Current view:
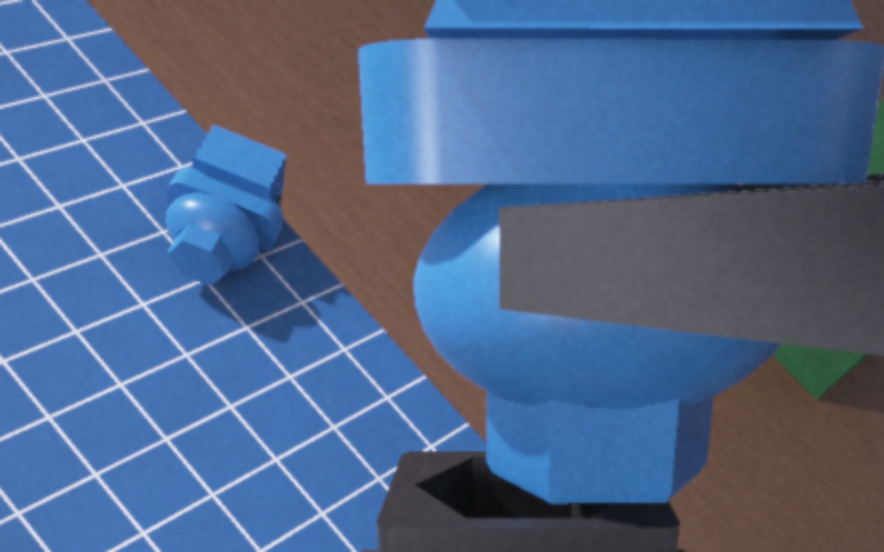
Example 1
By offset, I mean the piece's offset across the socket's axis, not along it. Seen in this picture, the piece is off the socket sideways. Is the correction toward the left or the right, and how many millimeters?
Toward the left, 9.1 mm
